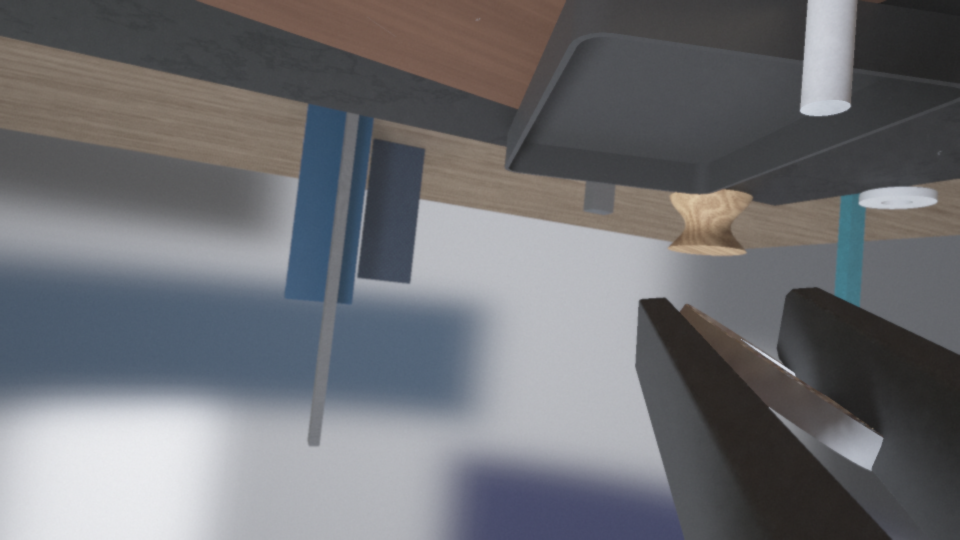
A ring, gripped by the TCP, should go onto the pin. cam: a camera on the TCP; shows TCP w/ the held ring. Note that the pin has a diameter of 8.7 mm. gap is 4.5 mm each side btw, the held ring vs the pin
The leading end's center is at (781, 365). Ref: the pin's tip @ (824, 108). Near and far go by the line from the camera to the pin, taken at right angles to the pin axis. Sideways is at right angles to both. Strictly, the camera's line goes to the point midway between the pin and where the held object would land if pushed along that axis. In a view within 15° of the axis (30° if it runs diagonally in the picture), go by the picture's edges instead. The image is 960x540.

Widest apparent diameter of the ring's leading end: 254 px
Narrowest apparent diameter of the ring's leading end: 6 px
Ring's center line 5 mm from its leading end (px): (765, 385)
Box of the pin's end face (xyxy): [800, 100, 850, 115]
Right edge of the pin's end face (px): (850, 106)
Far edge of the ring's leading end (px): (782, 363)
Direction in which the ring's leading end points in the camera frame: [0.53, -0.83, -0.18]
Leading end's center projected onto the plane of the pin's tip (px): (799, 106)
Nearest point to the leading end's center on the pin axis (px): (807, 368)
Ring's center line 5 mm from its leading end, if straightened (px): (779, 391)

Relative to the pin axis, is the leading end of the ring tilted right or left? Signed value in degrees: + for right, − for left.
30

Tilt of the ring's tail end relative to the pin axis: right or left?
Left
